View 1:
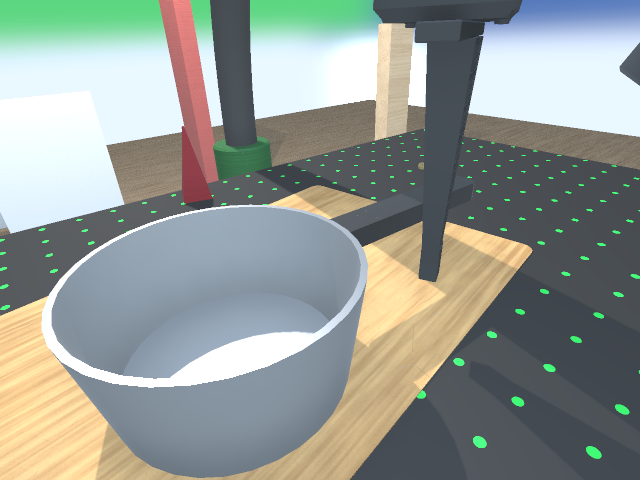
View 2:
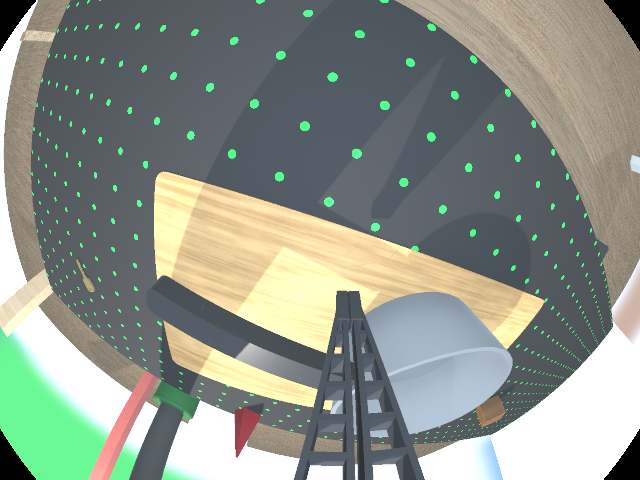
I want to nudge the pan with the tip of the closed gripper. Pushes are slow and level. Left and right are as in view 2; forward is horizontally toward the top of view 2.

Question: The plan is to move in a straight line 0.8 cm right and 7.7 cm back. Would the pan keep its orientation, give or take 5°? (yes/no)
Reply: no

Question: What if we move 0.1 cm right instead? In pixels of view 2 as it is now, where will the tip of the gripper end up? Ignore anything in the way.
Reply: (349, 297)

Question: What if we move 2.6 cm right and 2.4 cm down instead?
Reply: (386, 274)
